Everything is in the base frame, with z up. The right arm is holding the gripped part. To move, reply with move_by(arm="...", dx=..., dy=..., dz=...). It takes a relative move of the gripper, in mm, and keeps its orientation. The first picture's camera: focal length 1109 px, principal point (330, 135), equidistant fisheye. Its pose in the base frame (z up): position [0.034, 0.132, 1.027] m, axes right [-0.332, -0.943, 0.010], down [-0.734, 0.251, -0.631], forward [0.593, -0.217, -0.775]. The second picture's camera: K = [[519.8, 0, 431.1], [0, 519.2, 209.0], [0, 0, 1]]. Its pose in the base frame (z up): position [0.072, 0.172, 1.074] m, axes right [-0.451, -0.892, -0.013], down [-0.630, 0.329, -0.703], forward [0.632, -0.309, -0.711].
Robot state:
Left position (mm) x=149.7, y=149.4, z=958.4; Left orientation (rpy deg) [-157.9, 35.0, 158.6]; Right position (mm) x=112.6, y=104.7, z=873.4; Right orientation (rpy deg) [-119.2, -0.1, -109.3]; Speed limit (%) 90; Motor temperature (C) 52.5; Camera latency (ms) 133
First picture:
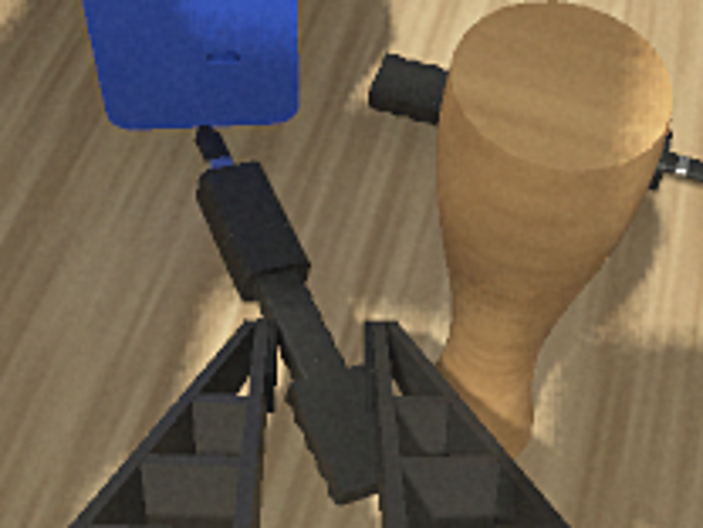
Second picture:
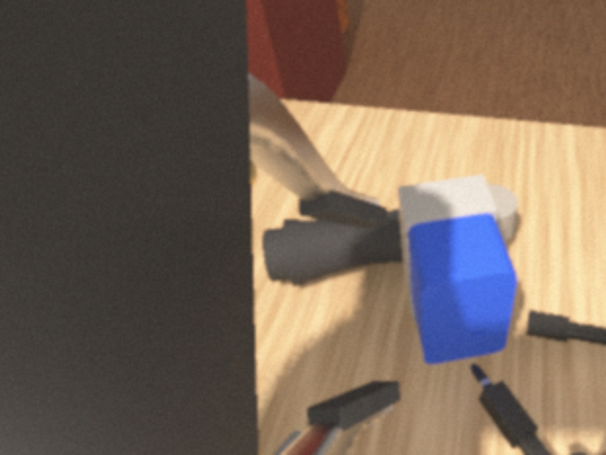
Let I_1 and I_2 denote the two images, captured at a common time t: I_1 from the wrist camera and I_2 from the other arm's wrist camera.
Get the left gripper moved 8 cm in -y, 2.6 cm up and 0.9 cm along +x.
move_by(arm="left", dx=9.0, dy=-80.0, dz=26.0)
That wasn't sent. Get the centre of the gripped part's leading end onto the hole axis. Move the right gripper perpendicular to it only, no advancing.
move_by(arm="right", dx=-1.2, dy=-4.1, dz=9.0)
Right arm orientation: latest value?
[-119.2, -0.1, -109.3]
